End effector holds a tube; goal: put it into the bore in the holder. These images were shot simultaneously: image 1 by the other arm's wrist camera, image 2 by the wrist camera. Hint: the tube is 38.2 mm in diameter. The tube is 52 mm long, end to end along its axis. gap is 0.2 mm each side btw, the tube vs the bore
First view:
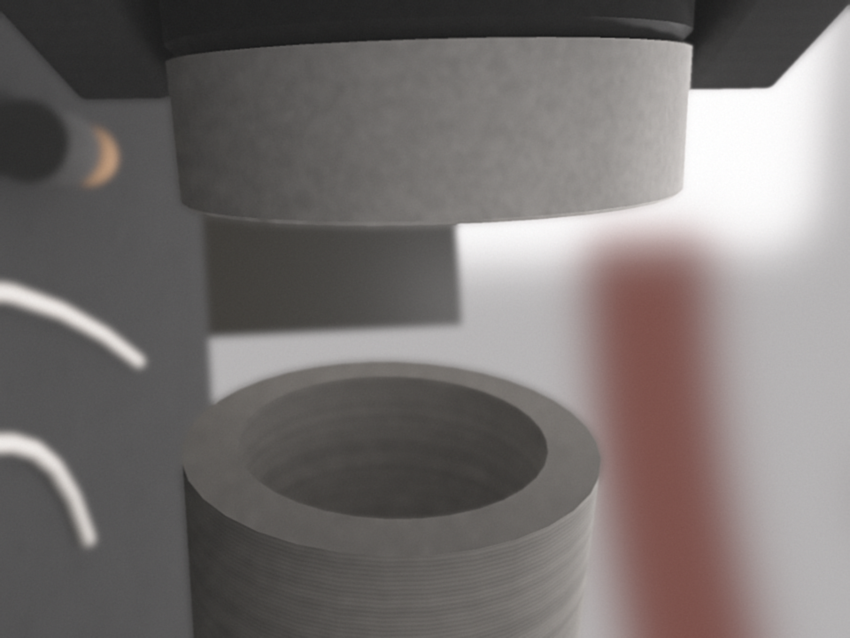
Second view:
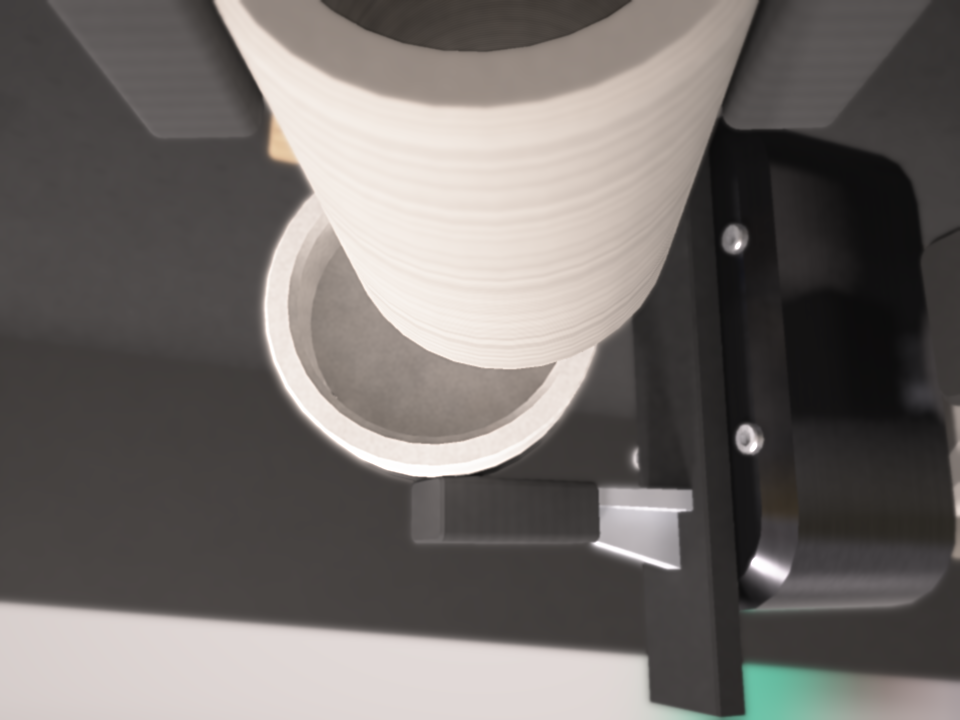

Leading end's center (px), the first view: (394, 434)
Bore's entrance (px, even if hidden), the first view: (431, 191)
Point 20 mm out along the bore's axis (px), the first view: (436, 383)
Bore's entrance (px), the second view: (433, 298)
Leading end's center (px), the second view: (508, 213)
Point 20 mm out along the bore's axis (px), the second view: (424, 252)
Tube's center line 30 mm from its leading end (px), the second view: (497, 63)
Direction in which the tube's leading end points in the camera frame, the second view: [0.06, 0.27, 0.96]
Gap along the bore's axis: 22 mm
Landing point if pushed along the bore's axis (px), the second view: (503, 269)
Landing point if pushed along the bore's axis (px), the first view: (384, 204)
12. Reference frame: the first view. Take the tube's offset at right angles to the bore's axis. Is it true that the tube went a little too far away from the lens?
No
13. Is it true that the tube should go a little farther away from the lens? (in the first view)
Yes
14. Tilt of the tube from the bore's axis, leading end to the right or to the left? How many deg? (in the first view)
Right, 4°
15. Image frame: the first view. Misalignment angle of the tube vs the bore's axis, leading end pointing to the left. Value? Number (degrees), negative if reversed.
-4
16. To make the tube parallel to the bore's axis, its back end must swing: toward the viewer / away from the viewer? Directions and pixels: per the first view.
Toward
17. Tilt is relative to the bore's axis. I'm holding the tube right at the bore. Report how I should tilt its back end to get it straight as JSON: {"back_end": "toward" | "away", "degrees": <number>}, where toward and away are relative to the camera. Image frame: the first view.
{"back_end": "toward", "degrees": 3}
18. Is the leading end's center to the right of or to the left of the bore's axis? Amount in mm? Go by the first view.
Left, 4 mm
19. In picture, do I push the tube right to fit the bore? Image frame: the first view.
Yes
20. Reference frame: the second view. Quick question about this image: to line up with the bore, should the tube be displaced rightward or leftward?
It should be displaced leftward.
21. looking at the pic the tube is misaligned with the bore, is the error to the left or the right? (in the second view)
to the right
